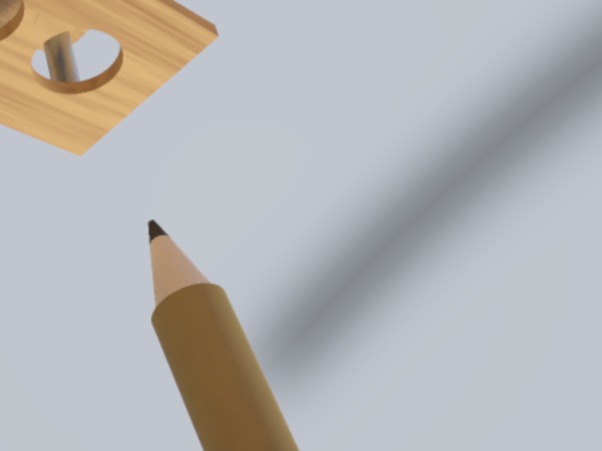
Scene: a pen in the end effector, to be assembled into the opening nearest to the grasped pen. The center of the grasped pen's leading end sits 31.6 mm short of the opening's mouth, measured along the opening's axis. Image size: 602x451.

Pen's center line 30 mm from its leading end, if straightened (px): (201, 414)
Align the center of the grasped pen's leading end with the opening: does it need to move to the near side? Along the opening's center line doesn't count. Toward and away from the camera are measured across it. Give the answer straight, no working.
Yes
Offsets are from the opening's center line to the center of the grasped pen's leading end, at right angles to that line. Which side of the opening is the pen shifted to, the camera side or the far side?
The far side, 1.0 mm.
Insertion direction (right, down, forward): [-0.26, -0.80, 0.54]
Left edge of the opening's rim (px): (32, 73)
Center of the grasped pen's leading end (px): (151, 222)
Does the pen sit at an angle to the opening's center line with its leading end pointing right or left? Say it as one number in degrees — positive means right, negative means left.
-7
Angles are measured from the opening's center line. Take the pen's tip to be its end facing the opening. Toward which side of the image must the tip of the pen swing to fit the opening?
Right
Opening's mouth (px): (77, 62)
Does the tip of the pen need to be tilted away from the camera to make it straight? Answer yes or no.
no
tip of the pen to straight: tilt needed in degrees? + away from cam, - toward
-4°
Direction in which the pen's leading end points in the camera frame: [-0.37, -0.73, 0.58]
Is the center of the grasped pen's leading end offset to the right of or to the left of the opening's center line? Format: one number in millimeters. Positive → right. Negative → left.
4.9
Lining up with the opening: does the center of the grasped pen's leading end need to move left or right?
Left
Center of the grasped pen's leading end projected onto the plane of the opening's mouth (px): (109, 60)
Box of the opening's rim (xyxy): [30, 29, 123, 94]
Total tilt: 8 degrees
